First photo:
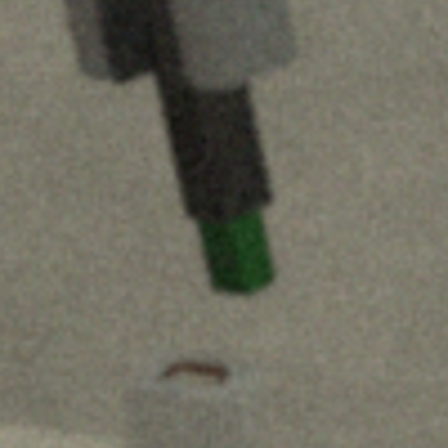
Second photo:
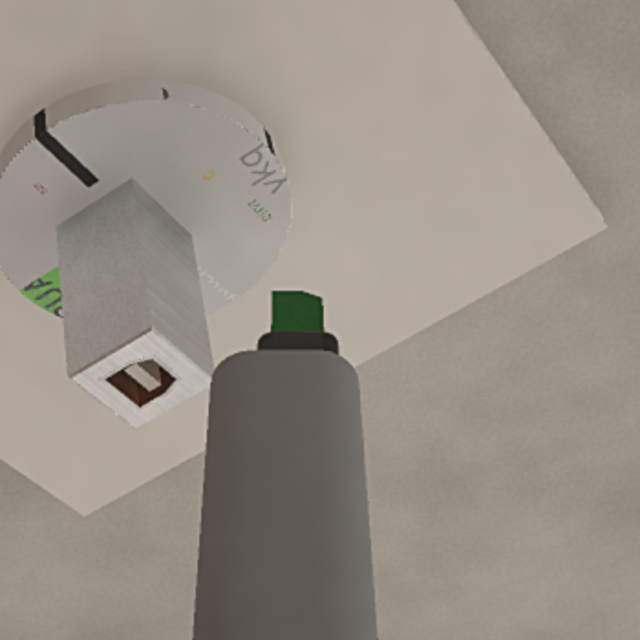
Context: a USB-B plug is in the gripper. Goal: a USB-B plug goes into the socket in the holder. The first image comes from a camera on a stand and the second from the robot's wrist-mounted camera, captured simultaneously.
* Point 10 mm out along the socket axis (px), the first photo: [200, 307]
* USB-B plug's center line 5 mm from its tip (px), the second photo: [297, 332]
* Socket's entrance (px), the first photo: [197, 372]
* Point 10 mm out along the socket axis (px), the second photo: [149, 431]

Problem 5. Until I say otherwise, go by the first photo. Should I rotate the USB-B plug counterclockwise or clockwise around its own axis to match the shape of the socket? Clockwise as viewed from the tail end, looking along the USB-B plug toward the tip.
Counterclockwise

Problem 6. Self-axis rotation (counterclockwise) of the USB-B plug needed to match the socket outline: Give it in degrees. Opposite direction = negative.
34.1
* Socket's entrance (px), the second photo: [143, 381]

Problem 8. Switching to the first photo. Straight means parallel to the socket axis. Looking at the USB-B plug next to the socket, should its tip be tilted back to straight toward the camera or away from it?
Its tip should be tilted back away from the camera.

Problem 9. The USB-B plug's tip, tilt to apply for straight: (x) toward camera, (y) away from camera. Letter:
y

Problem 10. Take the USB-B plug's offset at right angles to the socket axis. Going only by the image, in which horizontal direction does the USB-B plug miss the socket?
Rightward

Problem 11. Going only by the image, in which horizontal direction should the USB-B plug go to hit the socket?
Leftward
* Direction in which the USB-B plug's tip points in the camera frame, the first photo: [0.18, 0.92, 0.35]
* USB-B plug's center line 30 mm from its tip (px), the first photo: [204, 93]
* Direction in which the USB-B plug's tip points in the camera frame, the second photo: [0.00, -0.57, 0.82]

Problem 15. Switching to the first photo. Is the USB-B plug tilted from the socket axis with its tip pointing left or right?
Right
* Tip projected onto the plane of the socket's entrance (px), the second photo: [293, 295]
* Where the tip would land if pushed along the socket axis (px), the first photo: [245, 310]
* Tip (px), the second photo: [297, 313]

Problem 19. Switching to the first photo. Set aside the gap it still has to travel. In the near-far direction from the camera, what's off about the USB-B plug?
It's too far from the camera.
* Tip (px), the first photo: [247, 287]

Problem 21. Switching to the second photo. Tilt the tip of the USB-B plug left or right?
Left

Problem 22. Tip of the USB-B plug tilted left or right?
Right
